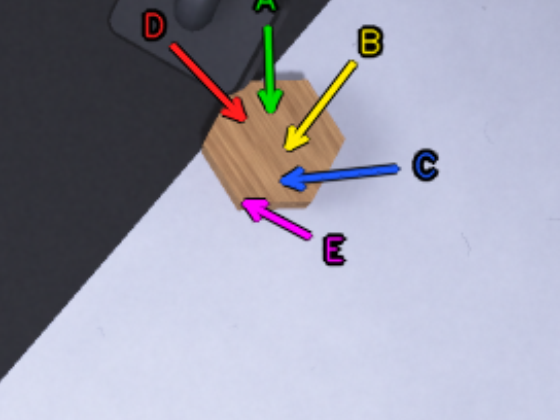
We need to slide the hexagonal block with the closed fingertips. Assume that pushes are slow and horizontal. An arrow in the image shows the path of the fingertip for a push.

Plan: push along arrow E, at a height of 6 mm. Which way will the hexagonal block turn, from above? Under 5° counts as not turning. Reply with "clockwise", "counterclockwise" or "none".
clockwise
